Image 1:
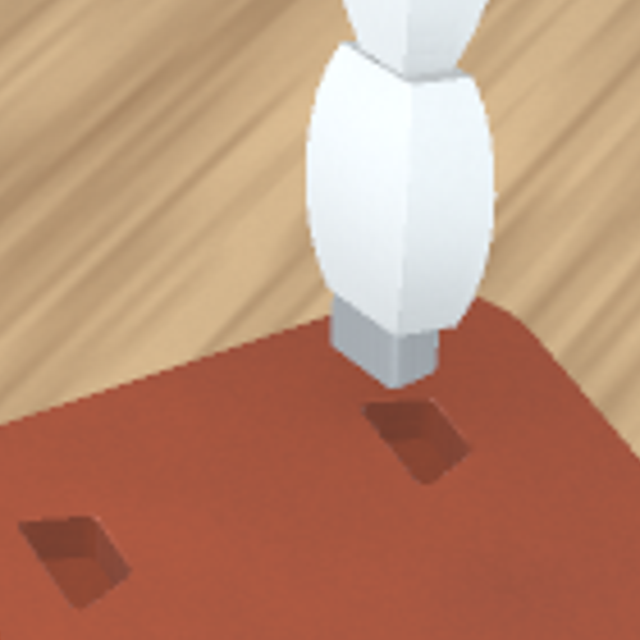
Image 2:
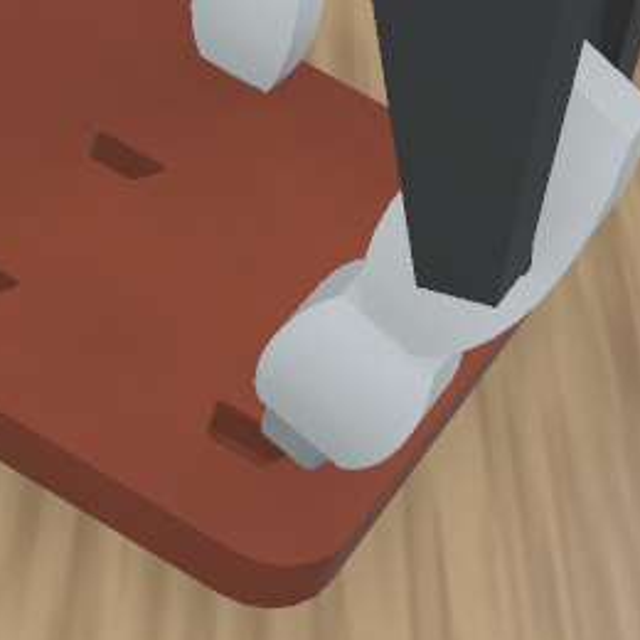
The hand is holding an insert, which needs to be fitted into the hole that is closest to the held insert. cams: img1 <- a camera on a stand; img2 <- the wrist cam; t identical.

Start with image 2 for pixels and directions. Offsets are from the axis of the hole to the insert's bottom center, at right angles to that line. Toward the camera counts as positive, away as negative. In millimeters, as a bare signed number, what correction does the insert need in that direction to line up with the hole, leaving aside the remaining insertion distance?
-1.4

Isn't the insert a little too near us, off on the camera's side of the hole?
Yes

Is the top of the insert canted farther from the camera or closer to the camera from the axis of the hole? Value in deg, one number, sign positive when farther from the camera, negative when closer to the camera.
-14

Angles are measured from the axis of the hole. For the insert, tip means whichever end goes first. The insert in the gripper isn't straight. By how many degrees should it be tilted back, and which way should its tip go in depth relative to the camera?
14°, tip toward the camera

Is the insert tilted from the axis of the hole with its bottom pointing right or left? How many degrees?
left, 12°

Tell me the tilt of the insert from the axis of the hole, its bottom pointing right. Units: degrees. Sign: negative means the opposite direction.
-12
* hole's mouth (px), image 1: (420, 433)
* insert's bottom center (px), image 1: (388, 361)
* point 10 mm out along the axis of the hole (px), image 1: (427, 350)
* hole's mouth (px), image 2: (247, 436)
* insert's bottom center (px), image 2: (296, 434)
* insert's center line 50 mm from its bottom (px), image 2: (514, 193)
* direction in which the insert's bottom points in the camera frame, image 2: [-0.41, 0.32, 0.85]
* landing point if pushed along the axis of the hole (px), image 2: (289, 457)
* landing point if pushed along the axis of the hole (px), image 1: (385, 395)

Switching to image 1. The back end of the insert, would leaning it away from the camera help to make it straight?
No

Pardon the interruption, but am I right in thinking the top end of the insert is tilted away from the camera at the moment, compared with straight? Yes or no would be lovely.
Yes
